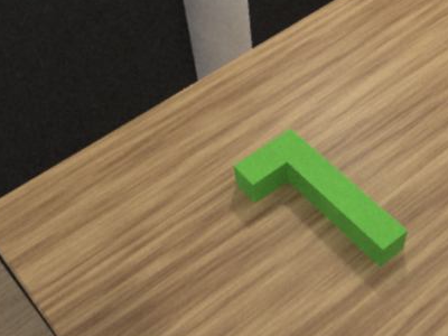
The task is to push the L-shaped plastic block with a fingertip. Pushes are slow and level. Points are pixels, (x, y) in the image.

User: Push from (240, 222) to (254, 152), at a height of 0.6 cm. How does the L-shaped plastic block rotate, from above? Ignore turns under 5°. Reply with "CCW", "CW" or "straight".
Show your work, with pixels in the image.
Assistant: In the image, it goes mostly up.
The center of mass is at (318, 190).
The push's line passes left of the center of mass.
Pushing up, left of the center of mass, turns it clockwise.
Answer: CW
